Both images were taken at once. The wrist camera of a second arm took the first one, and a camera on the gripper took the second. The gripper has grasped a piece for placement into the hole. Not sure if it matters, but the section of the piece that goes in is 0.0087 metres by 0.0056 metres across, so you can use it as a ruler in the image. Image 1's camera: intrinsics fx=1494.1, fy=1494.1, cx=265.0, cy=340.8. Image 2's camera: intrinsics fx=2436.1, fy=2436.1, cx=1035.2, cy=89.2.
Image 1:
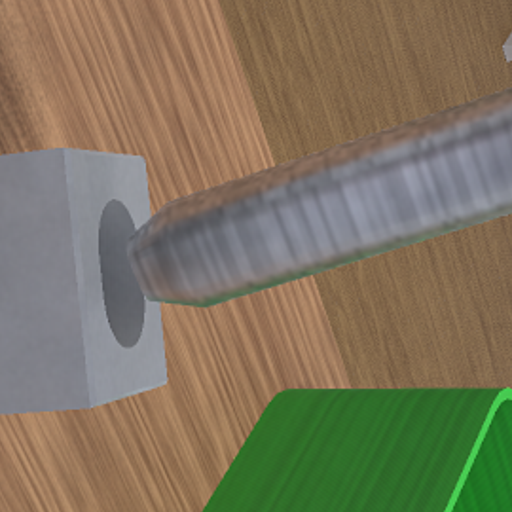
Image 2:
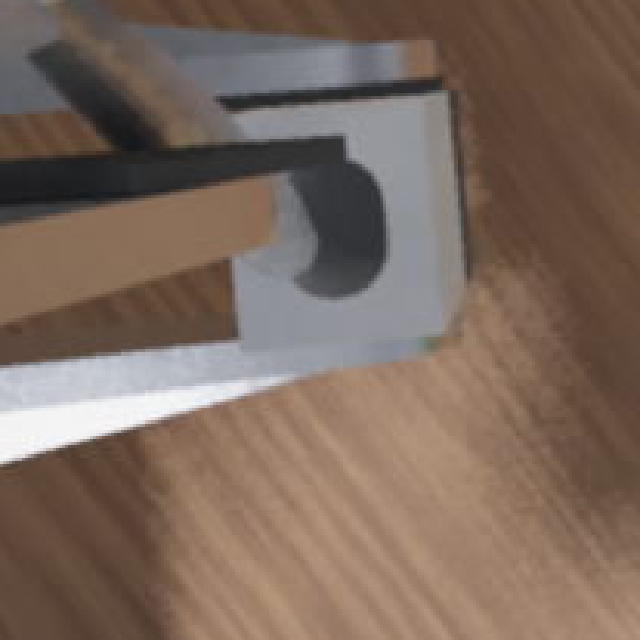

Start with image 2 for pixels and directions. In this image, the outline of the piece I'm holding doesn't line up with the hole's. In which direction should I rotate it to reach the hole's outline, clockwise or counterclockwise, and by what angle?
Clockwise, 20°.
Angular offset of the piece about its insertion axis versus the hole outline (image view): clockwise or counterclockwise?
counterclockwise
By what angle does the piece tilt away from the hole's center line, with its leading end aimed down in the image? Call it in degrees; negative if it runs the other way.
11
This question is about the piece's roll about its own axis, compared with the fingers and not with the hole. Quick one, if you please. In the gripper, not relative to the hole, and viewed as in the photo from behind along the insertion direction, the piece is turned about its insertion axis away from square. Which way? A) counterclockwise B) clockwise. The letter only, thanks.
A
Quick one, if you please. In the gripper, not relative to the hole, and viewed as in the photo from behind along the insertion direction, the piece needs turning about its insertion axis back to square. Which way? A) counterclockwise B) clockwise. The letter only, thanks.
B
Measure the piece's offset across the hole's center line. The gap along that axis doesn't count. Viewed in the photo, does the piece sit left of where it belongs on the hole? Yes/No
Yes
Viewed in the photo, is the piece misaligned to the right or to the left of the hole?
Left
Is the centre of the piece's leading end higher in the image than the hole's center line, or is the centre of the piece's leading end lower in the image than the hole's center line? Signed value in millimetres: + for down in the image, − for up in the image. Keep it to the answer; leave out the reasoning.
0.1
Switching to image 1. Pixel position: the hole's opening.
[122, 274]
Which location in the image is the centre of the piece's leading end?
[140, 269]
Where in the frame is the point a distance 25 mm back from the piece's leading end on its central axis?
[449, 170]
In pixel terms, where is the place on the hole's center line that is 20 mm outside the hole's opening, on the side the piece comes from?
[365, 250]
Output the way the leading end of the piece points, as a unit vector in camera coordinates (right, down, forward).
[-0.92, 0.27, 0.28]
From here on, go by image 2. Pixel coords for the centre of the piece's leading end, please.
[279, 233]
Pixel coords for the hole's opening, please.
[332, 227]
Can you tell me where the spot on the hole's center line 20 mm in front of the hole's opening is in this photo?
[304, 249]
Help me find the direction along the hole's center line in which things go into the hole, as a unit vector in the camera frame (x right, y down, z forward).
[-0.18, -0.02, 0.98]
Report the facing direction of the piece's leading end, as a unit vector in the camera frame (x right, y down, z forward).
[-0.17, 0.17, 0.97]
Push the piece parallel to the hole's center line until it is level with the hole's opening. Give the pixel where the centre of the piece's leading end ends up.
[284, 230]
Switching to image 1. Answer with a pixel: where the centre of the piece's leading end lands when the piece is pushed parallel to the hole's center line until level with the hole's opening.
[104, 273]
